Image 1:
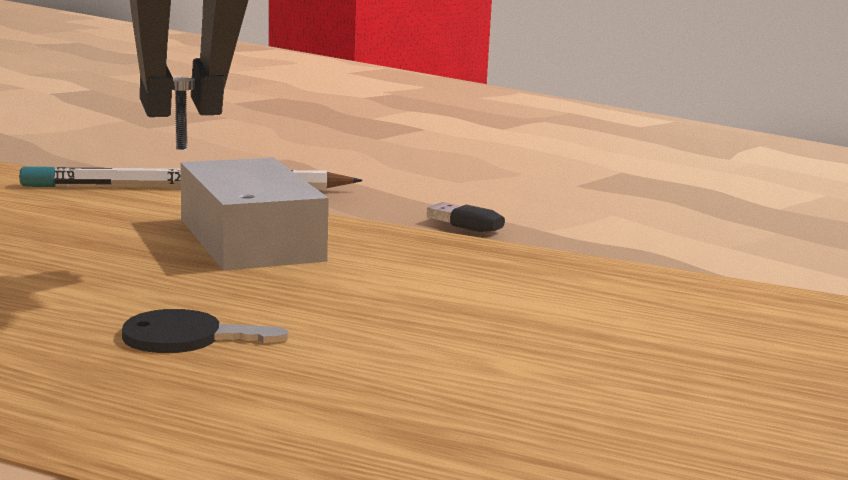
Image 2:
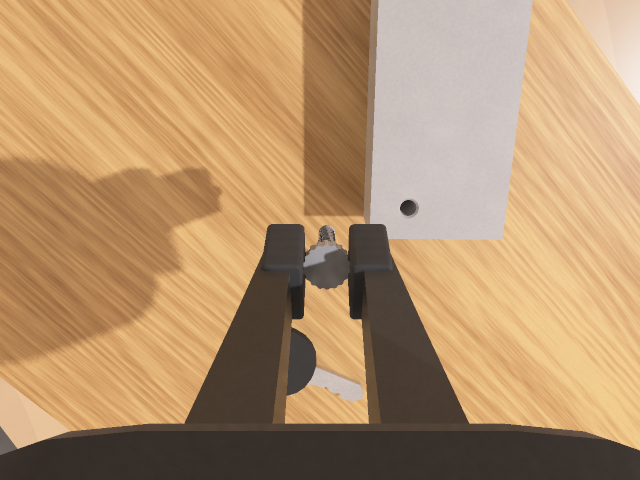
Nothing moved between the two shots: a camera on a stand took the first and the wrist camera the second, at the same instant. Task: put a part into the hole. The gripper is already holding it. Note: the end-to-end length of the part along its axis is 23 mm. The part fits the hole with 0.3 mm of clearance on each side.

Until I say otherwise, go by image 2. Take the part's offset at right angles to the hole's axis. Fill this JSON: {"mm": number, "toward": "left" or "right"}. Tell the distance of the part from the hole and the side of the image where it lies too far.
{"mm": 22, "toward": "left"}
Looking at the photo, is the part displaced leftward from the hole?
Yes
